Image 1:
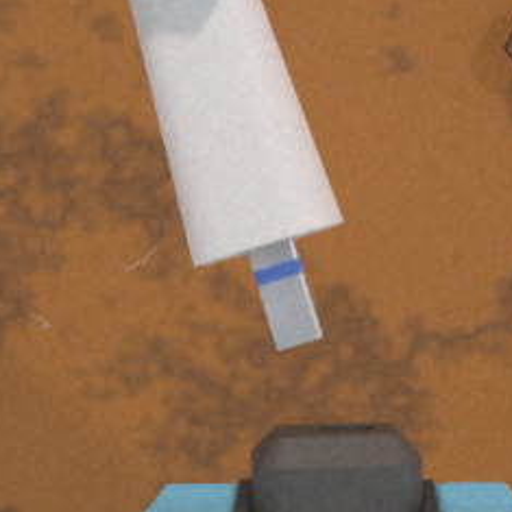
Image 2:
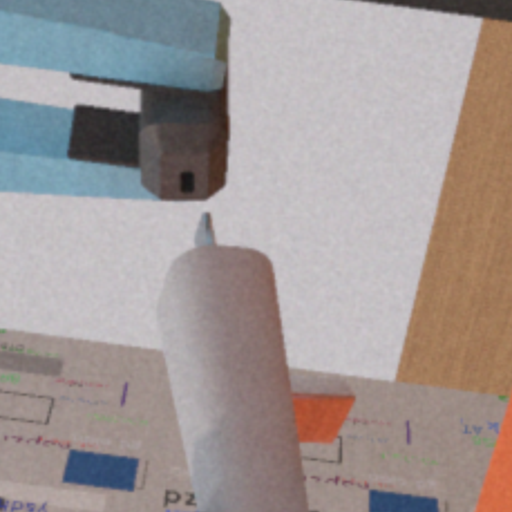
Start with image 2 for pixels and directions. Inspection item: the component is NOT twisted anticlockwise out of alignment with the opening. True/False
True
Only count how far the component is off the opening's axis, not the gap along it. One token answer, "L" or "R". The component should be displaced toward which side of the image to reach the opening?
L
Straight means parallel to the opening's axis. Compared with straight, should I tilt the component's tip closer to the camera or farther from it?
Closer to the camera.
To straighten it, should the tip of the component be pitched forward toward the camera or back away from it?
The tip should be pitched forward toward the camera.
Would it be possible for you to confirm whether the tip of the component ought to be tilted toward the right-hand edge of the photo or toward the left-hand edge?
It ought to be tilted toward the right-hand edge.
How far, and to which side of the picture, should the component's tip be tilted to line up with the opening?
7° to the right
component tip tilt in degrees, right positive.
-7
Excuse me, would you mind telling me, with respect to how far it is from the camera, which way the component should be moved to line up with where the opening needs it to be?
Farther from the camera
